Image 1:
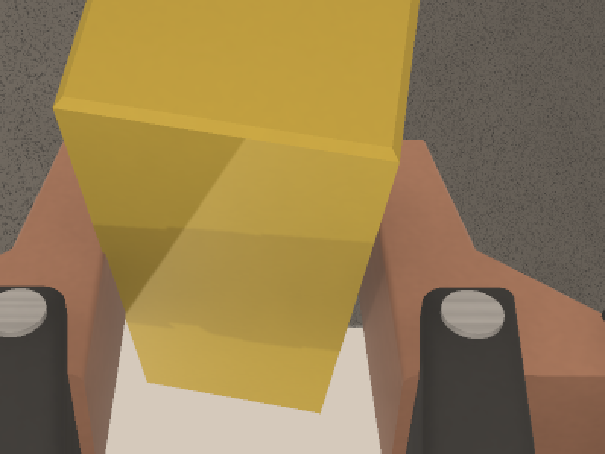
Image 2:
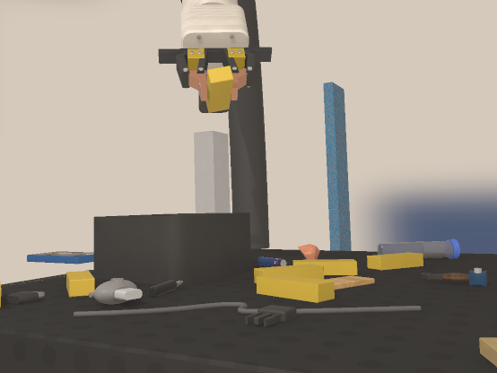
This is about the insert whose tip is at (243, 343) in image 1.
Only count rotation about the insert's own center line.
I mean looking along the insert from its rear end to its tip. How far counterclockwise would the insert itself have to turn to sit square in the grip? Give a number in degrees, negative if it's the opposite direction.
10
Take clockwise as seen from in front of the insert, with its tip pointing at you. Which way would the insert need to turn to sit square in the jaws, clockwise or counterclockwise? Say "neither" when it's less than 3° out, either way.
clockwise
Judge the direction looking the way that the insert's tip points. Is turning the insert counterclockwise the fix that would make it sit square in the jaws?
yes
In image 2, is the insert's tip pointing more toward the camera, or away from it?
toward
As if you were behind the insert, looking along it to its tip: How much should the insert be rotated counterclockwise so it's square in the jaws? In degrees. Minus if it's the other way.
10
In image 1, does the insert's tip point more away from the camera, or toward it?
away
